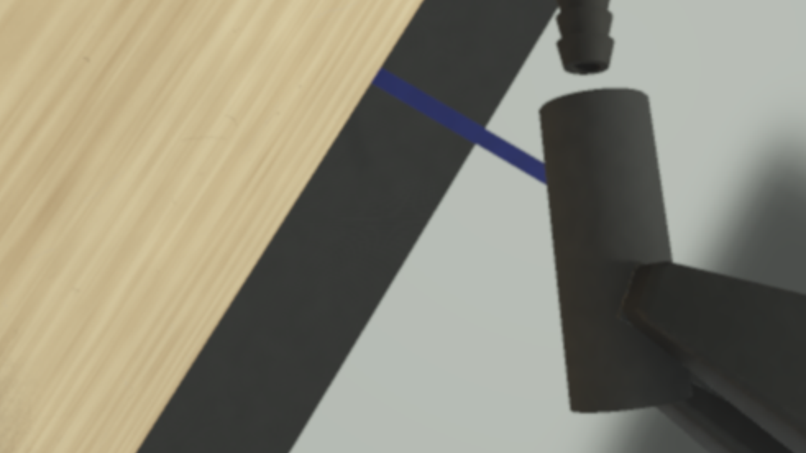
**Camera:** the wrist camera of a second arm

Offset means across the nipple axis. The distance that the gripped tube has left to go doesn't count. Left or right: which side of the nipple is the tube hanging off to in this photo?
right
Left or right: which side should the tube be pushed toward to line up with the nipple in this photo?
left
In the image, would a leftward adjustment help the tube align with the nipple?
Yes
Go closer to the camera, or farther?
Farther.
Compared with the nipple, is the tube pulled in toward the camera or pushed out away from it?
Pulled in
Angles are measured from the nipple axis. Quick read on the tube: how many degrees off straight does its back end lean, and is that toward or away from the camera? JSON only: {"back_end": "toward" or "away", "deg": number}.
{"back_end": "away", "deg": 2.0}
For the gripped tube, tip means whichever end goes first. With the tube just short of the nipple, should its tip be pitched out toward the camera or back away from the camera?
Back away from the camera
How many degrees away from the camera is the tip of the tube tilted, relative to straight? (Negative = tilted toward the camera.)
-2.0°
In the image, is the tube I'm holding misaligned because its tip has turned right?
No
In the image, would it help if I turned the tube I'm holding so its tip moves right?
Yes
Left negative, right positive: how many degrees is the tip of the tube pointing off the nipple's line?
-4.6°
